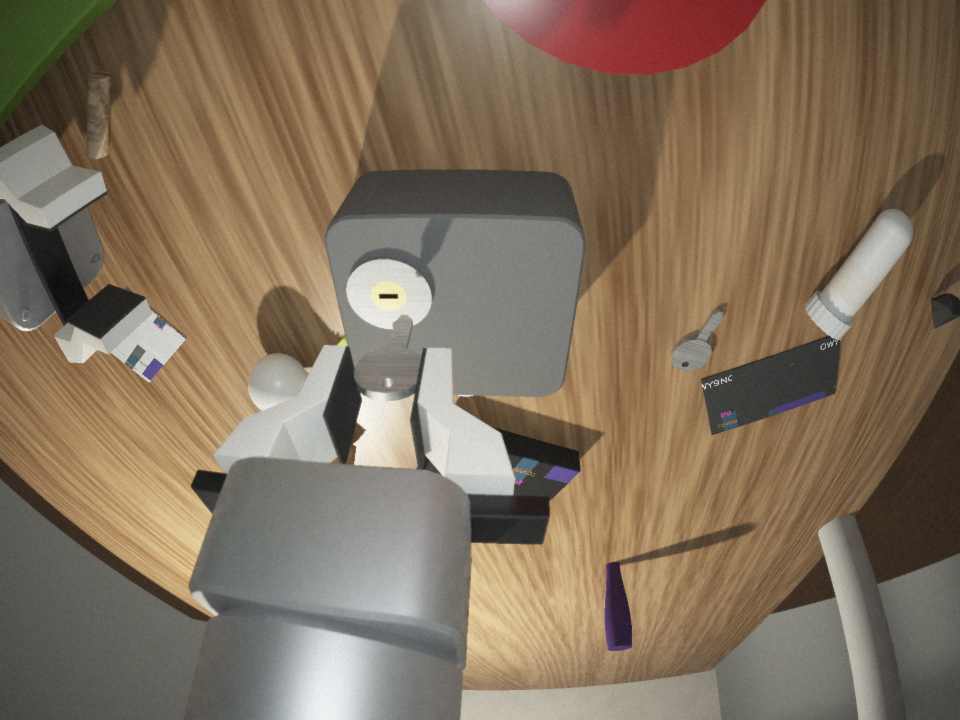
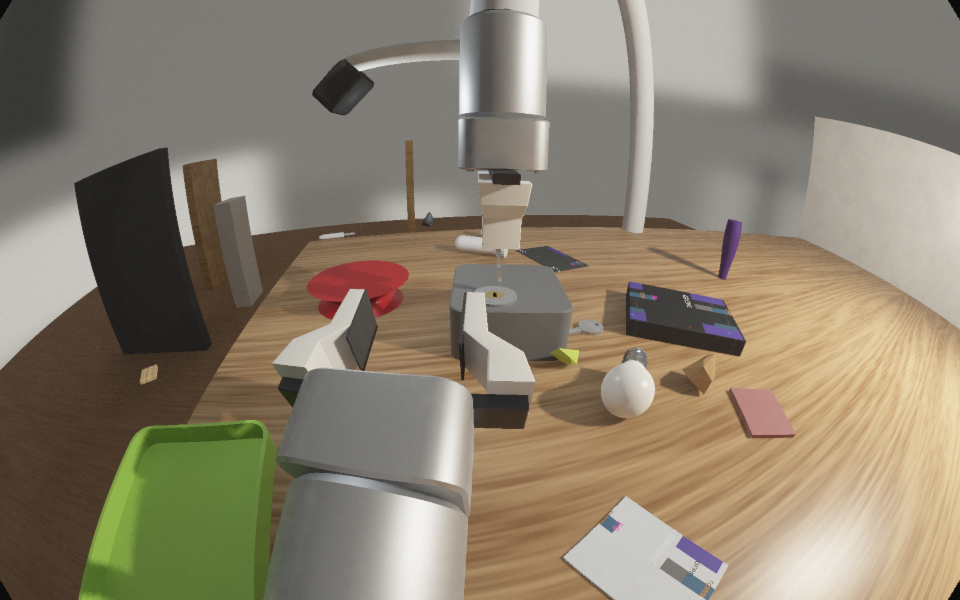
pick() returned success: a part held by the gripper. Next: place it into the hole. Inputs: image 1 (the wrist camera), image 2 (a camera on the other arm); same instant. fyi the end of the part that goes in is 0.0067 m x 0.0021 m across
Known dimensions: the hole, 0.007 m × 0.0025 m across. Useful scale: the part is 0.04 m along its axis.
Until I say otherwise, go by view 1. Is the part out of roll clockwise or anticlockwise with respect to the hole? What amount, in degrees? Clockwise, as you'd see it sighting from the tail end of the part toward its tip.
0°
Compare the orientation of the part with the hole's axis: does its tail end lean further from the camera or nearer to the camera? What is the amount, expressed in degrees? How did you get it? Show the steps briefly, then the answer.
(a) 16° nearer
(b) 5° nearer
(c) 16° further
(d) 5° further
If it were straight, the part would be seen about 40° from end-on
It's seen about 35° from end-on
Its tail end leans 40 - 35 = 5° nearer to the camera, so its tip points further from the camera
Answer: b
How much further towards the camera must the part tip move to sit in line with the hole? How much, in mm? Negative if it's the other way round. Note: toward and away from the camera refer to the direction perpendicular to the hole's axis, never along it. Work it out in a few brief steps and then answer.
View 1: tip at (404, 317), hole at (388, 296)
View 2: tip at (499, 281), hole at (494, 294)
Let g be the gap along the axis, d the offset away from view 1's camera, and s the offset to the right in view 1
s ≈ 7.2 mm
In view 1 it looks 5.3 mm out along the axis: 0.62 g + 0.78 d - 0.03 s = 5.3
In view 2 it looks 9.4 mm out along the axis: 0.91 g - 0.11 d + 0.41 s = 9.4
Solving: g = 7.2 mm, d = 1.3 mm
Answer: 1.3
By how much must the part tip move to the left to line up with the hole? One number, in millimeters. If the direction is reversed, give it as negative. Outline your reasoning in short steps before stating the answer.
Tip at (404, 317), hole at (388, 296)
Gap along the axis ≈ 7.3 mm
Pushed straight in, it lands at (407, 304)
Its miss has a component of 20.5 px to the right
Scale that way ≈ 2.86 px/mm
Offset = 20.5 / 2.86 = 7.2 mm
Answer: 7.2
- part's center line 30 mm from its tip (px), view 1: (389, 374)
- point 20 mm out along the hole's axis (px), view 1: (377, 333)
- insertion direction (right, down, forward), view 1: [0.04, -0.69, 0.72]
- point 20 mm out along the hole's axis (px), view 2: (495, 267)
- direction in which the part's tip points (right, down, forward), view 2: [0.07, 0.90, 0.42]
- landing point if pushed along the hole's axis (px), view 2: (499, 290)
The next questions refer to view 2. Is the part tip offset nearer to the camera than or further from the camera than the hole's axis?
further
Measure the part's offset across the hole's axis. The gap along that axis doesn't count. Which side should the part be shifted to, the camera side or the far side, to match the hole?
The camera side, 6.6 mm.
